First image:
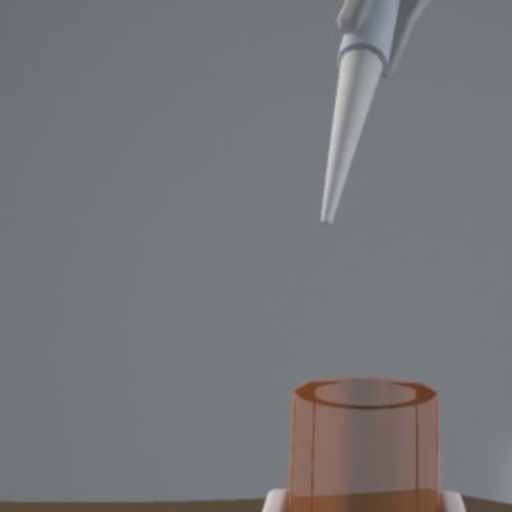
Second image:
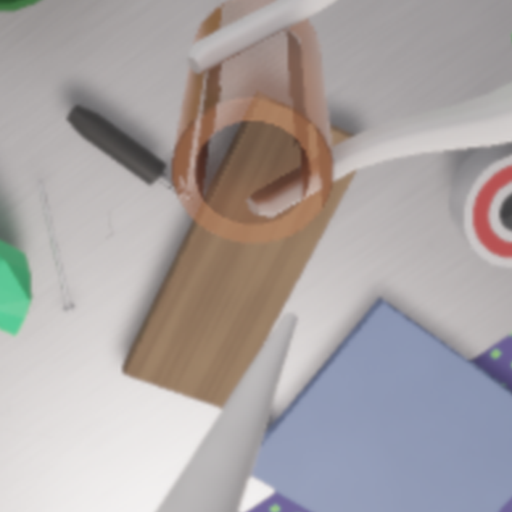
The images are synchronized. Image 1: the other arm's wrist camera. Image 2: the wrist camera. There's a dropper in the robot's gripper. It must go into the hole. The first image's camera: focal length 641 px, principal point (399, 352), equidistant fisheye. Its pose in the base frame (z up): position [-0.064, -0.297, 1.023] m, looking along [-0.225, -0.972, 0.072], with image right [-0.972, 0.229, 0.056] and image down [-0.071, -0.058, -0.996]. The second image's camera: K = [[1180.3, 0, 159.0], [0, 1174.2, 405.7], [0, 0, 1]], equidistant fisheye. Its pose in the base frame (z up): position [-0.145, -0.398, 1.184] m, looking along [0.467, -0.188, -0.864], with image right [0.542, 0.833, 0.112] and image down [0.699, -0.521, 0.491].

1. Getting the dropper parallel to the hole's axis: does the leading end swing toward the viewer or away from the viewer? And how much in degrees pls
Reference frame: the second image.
toward, 1 deg
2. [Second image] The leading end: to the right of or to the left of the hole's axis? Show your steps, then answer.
Leading end at (290, 318), hole at (252, 173)
Gap along the axis ≈ 29.6 mm
Pushed straight in, it lands at (288, 211)
Its miss has a component of 36.3 px to the right
Scale that way ≈ 6.86 px/mm
Offset = 36.3 / 6.86 = 5.3 mm
Final answer: right
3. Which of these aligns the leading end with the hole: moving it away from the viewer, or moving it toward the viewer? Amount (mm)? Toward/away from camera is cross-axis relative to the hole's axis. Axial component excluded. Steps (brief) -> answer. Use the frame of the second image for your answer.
The second image: leading end at (290, 318), hole at (252, 173)
The first image: leading end at (326, 223), hole at (365, 394)
Let g be the gap along the axis, d the offset away from the second image's camera, and s the offset to the right in the second image
s ≈ 5.3 mm
In the second image it looks 18.0 mm out along the axis: 0.43 g + 0.9 d - 0.03 s = 18.0
In the first image it looks 29.5 mm out along the axis: 0.97 g - 0.08 d + 0.22 s = 29.5
Solving: g = 29.7 mm, d = 6.0 mm
Final answer: toward, 6.0 mm
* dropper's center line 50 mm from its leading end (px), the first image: (362, 62)
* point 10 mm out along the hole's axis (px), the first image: (366, 336)
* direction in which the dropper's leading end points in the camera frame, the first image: [-0.09, 0.86, -0.50]
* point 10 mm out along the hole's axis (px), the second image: (251, 204)
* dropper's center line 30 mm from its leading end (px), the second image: (224, 460)
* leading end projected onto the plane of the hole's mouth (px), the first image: (318, 389)
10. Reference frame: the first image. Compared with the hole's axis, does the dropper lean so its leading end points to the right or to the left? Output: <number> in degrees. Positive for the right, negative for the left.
-6
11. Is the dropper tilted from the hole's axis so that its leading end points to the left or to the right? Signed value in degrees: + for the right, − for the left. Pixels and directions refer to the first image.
-6
